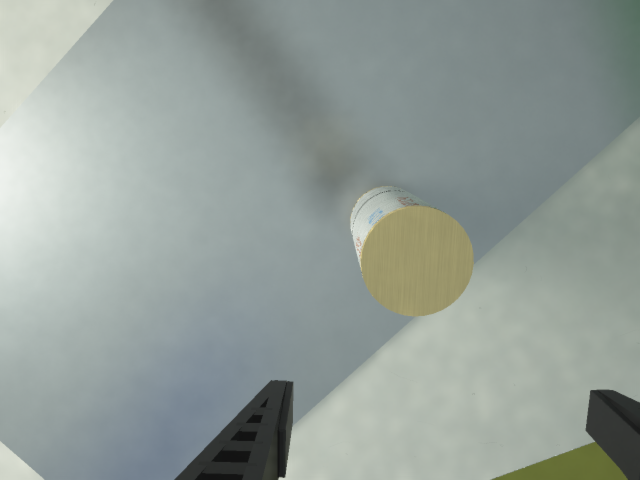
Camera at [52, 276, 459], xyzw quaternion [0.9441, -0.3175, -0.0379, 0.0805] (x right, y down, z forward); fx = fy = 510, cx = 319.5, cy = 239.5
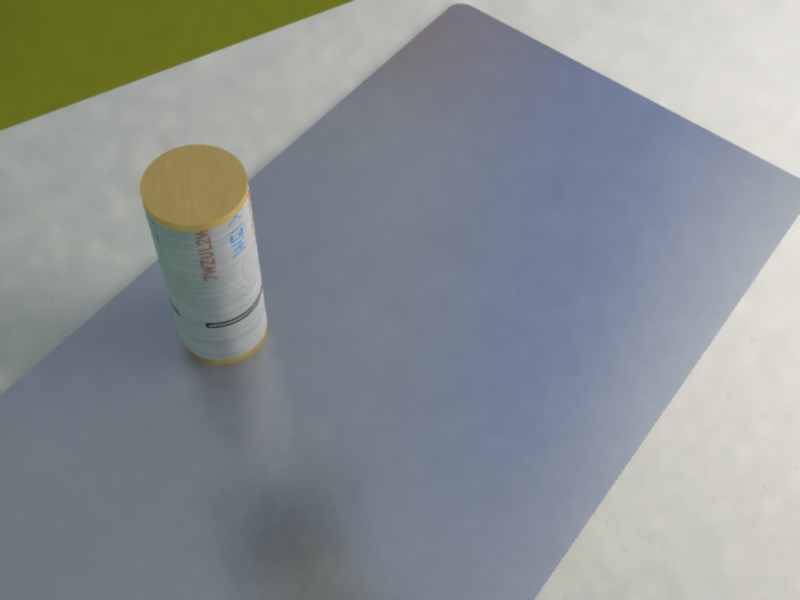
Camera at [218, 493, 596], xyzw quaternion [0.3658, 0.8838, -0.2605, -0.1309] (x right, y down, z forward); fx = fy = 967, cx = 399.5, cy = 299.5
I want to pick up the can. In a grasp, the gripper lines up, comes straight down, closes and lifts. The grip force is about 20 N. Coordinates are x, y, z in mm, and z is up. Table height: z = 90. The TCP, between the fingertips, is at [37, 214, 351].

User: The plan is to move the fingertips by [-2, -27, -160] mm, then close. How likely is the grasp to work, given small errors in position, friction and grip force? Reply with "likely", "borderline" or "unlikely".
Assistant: unlikely
